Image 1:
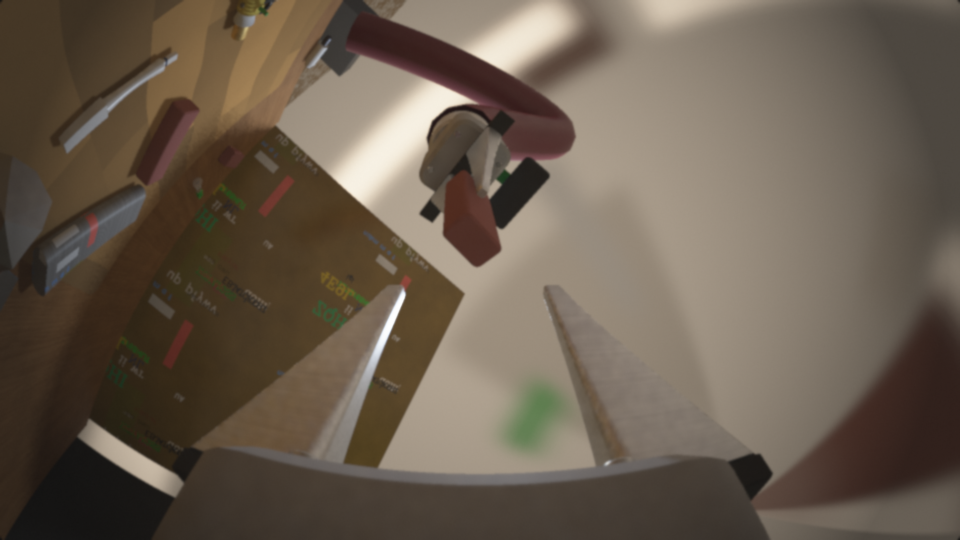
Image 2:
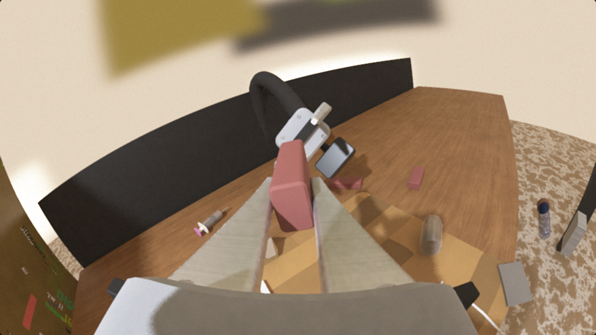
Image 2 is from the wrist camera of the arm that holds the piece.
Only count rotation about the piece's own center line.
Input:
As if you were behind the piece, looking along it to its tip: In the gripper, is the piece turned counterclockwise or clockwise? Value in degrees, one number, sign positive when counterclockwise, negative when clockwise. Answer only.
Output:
13
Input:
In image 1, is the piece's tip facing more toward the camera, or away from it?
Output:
toward
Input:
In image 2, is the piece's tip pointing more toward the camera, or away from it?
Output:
away
